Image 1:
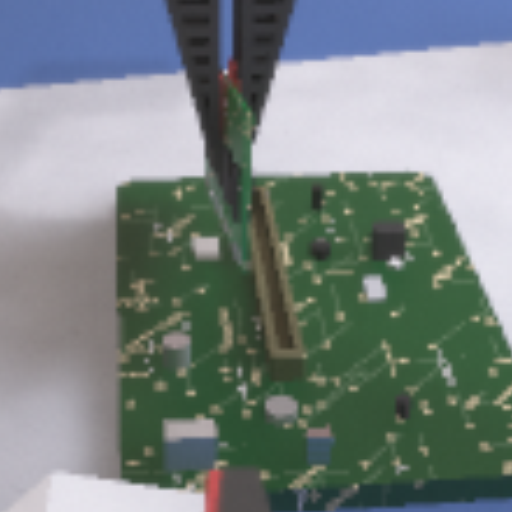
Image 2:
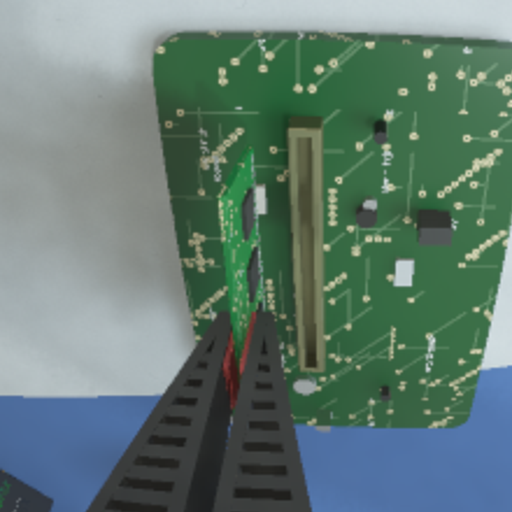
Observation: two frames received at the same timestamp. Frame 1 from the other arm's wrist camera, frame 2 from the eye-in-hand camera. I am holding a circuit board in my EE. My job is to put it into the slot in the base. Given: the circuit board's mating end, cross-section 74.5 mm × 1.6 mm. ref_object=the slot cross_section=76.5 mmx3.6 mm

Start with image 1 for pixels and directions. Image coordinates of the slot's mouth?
[268, 260]
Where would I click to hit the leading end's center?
[224, 224]
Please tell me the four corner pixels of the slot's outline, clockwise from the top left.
[247, 188], [260, 188], [295, 348], [278, 349]
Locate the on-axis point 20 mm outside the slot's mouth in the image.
[270, 188]
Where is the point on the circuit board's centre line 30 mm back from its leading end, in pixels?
[227, 101]
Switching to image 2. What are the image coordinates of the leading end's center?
[260, 291]
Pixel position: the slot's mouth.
[307, 269]
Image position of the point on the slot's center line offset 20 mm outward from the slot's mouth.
[300, 322]
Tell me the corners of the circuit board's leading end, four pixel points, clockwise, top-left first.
[246, 152], [253, 152], [275, 404], [269, 404]
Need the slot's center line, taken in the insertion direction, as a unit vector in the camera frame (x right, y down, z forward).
[0.00, -0.55, 0.84]
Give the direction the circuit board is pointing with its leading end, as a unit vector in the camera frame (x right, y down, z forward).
[-0.05, -0.35, 0.94]
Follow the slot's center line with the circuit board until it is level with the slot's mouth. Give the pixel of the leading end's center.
[266, 265]
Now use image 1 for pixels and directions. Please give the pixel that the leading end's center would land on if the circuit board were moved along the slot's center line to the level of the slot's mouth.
[224, 261]
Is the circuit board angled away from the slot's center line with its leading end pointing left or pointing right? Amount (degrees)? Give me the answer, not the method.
left, 1°
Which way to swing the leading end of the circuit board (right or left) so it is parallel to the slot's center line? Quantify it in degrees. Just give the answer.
right, 1°
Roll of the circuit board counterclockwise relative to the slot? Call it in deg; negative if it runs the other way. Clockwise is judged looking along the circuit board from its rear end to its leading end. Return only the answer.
2
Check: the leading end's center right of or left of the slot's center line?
left
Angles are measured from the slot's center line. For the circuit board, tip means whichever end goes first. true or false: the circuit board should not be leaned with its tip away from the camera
false
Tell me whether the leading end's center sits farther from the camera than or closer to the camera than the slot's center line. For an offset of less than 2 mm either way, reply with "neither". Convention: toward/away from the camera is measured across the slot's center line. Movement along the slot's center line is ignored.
neither
